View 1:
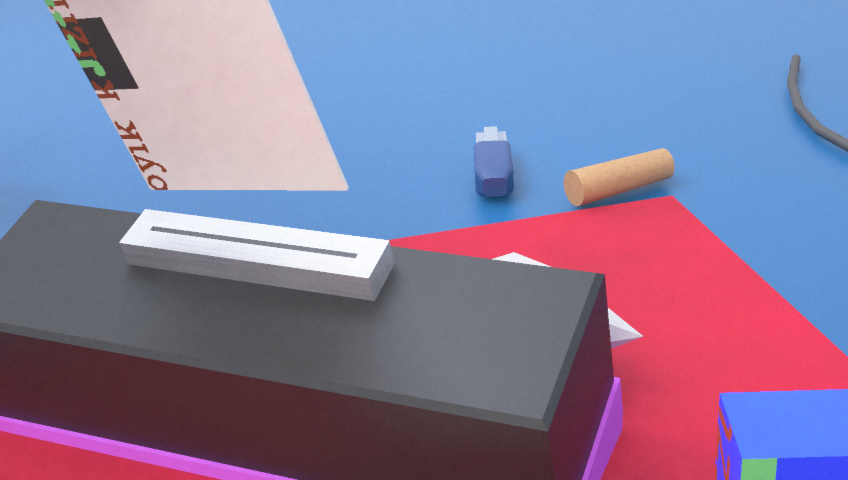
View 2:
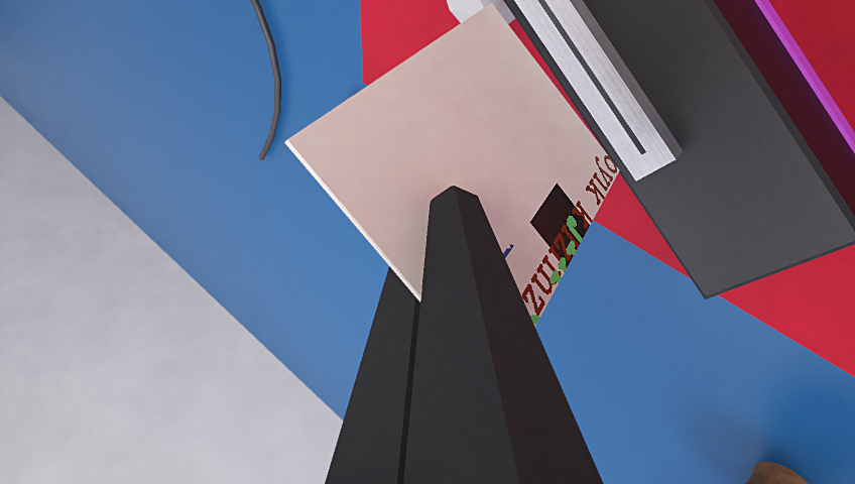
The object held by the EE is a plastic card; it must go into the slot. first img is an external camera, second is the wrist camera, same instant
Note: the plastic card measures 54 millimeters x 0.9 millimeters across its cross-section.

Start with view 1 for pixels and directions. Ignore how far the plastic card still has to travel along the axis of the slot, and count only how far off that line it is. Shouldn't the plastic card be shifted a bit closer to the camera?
Yes

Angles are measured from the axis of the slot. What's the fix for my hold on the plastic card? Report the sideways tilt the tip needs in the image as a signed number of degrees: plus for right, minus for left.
-6.7°

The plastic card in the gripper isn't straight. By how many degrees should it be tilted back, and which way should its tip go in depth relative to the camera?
3.6°, tip away from the camera

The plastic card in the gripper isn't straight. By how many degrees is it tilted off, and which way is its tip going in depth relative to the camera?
3.6°, tip toward the camera

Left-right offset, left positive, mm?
-2.8 mm

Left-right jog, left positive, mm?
2.8 mm

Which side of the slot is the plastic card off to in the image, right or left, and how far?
Right, 2.8 mm
